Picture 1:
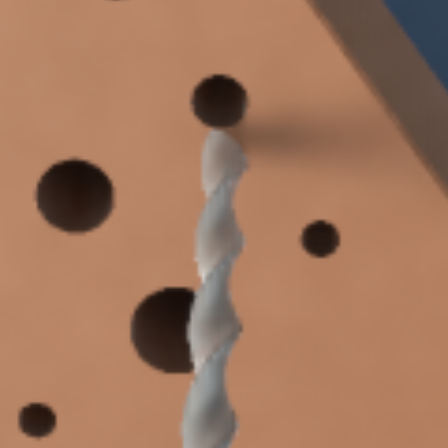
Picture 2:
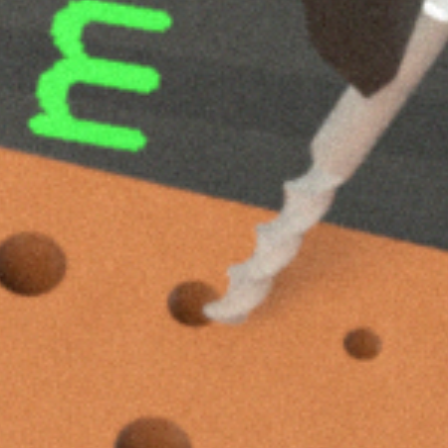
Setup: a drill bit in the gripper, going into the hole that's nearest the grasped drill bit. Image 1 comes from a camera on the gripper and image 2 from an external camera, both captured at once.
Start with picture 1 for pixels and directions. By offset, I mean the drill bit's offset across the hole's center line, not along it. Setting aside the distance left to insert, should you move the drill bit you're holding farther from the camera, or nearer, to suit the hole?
Nearer
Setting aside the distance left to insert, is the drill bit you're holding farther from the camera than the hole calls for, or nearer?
Farther
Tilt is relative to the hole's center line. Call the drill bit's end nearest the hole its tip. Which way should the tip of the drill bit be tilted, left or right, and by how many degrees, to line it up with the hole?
Right, 3 degrees
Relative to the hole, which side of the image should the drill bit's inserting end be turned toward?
Right
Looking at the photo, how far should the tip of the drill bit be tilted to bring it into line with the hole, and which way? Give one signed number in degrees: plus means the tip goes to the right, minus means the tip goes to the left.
3°
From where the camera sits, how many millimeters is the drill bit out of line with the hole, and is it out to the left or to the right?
1.0 mm, to the right
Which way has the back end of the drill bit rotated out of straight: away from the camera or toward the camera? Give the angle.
Away from the camera, 15°
